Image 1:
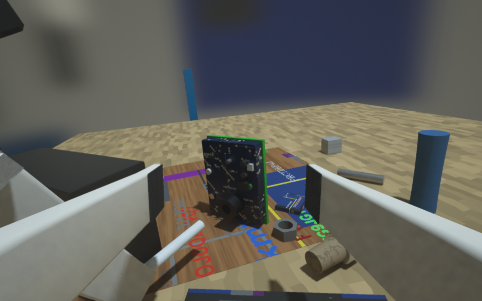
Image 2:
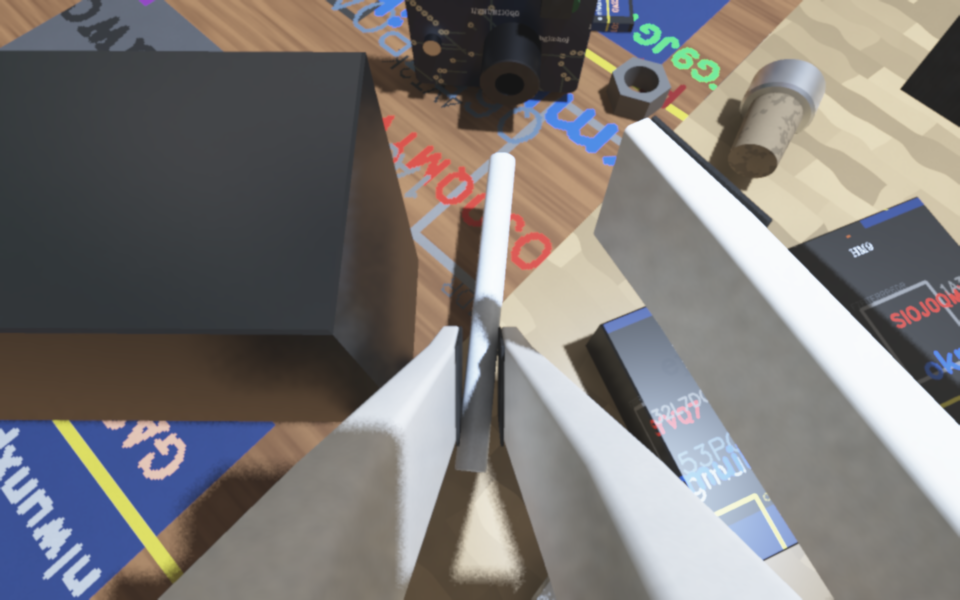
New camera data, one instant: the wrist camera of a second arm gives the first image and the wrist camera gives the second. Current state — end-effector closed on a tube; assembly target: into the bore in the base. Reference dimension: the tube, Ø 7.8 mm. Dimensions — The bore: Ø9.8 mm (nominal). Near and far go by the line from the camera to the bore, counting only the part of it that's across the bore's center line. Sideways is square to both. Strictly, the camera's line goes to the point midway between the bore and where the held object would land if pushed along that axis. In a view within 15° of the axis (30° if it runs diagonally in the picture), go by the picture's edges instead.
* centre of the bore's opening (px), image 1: (226, 209)
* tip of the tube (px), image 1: (201, 224)
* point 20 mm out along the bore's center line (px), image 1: (212, 220)
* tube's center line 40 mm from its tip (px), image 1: (161, 256)
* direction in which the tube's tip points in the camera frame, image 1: [0.57, -0.33, 0.75]
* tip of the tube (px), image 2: (502, 160)
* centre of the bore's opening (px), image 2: (509, 84)
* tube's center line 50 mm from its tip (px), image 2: (486, 319)
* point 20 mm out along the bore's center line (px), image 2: (505, 133)
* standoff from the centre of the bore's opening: 34 mm
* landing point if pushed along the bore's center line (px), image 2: (509, 75)
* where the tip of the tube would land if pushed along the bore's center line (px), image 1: (225, 205)
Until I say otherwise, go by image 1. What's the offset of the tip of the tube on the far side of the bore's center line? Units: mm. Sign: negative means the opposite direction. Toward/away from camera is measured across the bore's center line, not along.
-2
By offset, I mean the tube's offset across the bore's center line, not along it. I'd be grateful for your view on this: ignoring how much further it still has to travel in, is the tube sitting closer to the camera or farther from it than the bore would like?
closer
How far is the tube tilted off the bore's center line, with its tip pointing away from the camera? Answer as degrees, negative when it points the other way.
-2
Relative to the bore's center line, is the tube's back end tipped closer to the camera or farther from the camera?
farther
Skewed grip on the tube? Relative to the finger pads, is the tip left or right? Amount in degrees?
right, 6°
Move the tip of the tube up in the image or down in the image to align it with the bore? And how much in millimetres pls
down, 3 mm
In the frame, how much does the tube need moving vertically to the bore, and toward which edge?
3 mm, toward the bottom edge
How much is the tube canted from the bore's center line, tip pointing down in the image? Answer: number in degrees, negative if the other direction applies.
-1
